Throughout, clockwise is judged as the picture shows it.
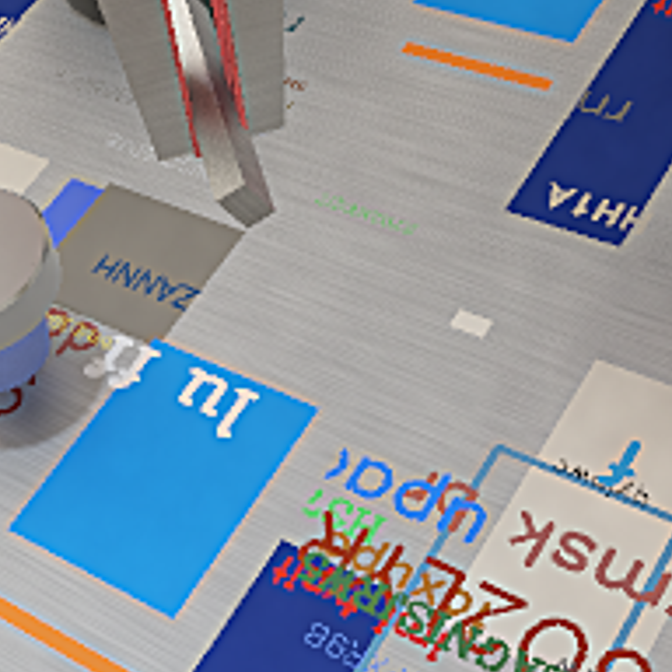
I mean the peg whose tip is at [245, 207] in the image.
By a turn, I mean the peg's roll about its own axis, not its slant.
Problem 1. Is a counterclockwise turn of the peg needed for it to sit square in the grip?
no
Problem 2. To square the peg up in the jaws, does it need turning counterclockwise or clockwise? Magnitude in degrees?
clockwise, 25°
